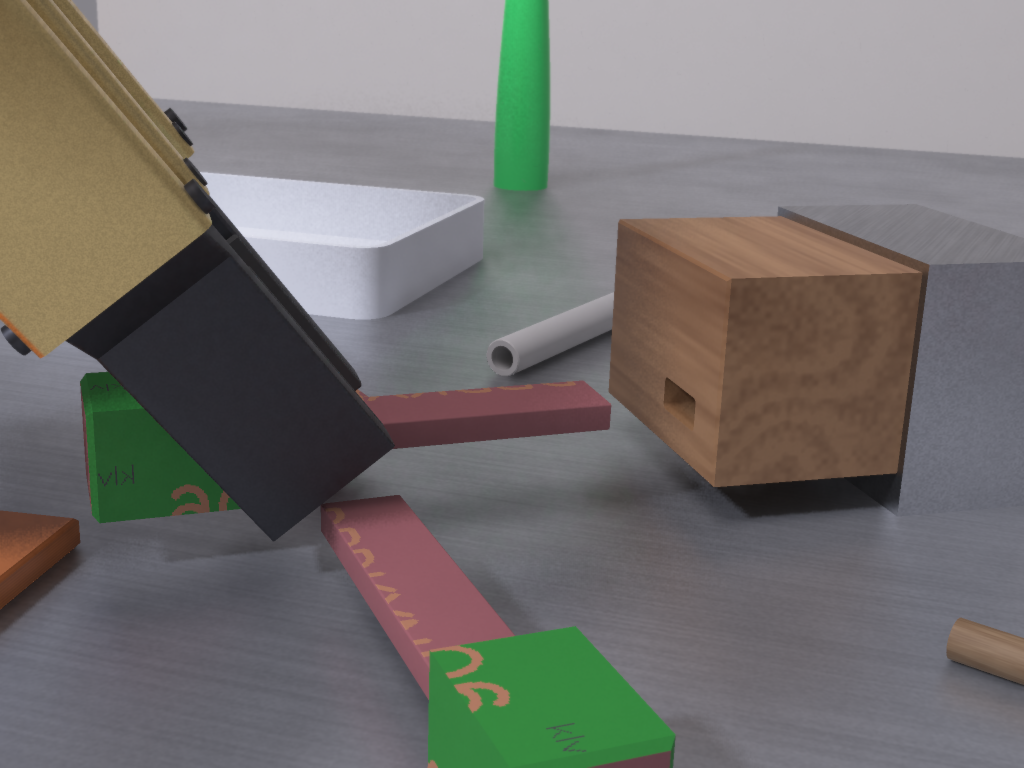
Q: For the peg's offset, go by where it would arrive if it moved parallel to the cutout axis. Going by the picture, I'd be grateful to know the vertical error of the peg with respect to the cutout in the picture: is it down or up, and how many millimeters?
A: Up, 0.7 mm

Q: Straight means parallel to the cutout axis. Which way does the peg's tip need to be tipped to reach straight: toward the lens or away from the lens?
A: Toward the lens, by 4°.
